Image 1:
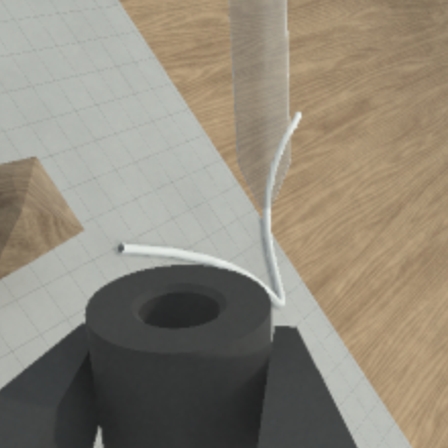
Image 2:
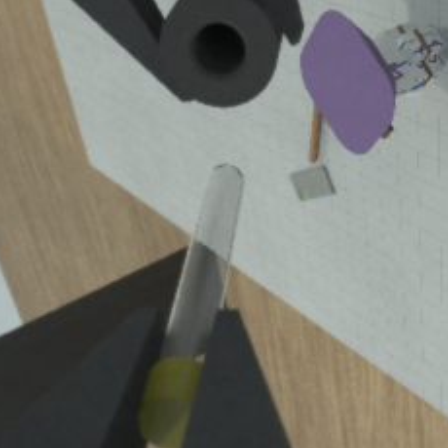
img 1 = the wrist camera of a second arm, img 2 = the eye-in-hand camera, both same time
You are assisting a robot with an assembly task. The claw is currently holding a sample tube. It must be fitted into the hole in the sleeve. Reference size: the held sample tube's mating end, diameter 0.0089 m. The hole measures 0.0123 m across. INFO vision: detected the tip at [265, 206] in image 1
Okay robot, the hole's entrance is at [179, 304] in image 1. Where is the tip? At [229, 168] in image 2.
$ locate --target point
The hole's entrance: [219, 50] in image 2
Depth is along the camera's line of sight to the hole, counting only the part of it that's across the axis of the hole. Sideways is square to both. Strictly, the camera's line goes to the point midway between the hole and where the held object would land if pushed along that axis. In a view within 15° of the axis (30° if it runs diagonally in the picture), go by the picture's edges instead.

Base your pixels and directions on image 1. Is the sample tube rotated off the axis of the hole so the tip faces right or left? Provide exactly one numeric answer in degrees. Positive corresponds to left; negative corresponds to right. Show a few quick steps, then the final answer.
Tip at [265, 206]
30 mm back along its center line: [258, 24]
If it were straight, that would be at [263, 24]
The difference has a component of 4.4 px left
At about 6.49 px/mm, that's 4.4 / 6.49 = 0.7 mm
Its back end leans asin(0.7 / 30) = 1° that way, so its tip points right
Answer: -1
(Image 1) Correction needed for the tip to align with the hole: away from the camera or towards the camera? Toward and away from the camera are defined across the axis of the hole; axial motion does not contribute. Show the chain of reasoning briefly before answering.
Image 1: tip at [265, 206], hole at [179, 304]
Image 2: tip at [229, 168], hole at [219, 50]
Let g be the gap along the axis, d the offset away from image 1's camera, and s the offset to the right in image 1
s ≈ 14.5 mm
In image 1 it looks 15.8 mm out along the axis: 0.88 g + 0.47 d - 0.03 s = 15.8
In image 2 it looks 13.2 mm across the axis (right is positive): 0.88 d - 0.48 s = 13.2
Solving: g = 6.2 mm, d = 22.9 mm
Answer: Towards
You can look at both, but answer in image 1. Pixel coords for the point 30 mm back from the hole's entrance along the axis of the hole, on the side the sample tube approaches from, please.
[165, 108]
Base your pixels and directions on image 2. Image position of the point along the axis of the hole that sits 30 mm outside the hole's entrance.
[201, 92]
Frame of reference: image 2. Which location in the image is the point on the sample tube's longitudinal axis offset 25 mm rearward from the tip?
[219, 212]
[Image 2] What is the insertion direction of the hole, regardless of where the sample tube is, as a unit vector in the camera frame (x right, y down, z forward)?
[0.02, -0.56, 0.83]
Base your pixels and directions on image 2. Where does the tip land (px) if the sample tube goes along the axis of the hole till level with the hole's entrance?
[231, 158]
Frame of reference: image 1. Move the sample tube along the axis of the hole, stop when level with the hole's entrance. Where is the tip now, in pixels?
[266, 239]
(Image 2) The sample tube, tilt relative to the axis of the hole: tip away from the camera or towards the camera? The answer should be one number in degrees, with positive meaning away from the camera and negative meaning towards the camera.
+1
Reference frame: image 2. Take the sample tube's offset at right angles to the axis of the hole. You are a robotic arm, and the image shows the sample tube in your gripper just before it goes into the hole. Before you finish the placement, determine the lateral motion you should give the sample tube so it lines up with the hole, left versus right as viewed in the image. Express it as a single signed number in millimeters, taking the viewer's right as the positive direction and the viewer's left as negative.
-11.1 mm
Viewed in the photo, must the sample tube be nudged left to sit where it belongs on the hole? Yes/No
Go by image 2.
Yes
